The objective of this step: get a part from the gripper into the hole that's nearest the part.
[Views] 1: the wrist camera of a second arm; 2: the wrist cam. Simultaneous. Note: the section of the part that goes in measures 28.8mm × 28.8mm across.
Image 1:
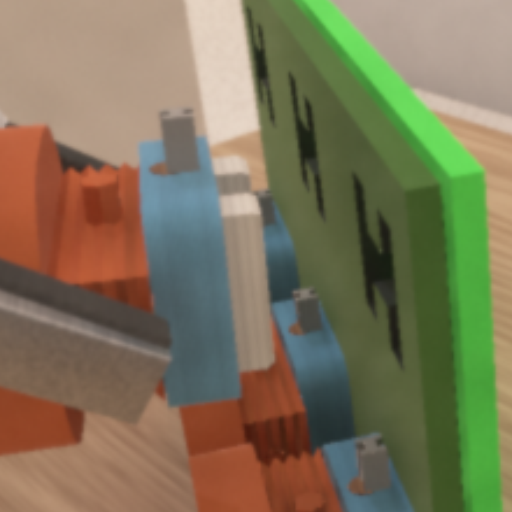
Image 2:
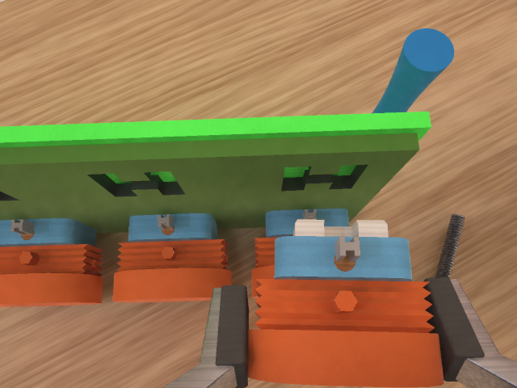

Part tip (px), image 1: [259, 257]
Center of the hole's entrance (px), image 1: [377, 268]
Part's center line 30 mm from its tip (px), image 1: [85, 277]
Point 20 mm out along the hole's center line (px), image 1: [271, 289]
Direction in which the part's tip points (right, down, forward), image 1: [0.97, -0.12, 0.20]
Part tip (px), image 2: [334, 230]
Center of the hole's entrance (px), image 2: [320, 179]
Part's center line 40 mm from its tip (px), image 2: [339, 353]
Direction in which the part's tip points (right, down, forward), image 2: [0.02, -0.95, 0.32]
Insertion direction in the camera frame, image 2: [-0.03, -0.96, 0.27]
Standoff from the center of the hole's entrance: 2.14 cm
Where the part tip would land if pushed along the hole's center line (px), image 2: [329, 172]
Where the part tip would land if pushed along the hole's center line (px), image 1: [376, 236]
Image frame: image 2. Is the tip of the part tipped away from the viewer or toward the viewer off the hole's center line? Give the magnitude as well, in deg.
Away, 4 degrees
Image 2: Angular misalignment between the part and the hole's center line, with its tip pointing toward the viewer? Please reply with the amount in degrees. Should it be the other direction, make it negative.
-4
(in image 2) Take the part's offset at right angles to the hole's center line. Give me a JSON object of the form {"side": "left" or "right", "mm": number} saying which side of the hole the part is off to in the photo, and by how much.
{"side": "right", "mm": 3.4}
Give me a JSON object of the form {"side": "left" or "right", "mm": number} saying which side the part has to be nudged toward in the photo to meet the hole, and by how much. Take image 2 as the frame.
{"side": "left", "mm": 3.4}
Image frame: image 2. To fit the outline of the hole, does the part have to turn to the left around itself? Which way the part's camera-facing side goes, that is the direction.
No
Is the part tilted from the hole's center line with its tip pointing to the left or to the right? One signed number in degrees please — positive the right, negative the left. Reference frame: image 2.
3
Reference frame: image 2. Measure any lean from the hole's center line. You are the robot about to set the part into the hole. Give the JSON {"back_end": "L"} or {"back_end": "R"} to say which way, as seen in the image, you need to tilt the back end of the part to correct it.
{"back_end": "R"}
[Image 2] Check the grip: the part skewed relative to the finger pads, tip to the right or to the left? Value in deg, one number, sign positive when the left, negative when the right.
-3
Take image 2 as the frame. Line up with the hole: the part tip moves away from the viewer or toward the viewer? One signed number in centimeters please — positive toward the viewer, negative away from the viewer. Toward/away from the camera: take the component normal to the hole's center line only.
-0.72
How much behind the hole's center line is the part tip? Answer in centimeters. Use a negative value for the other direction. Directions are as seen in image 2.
-0.72
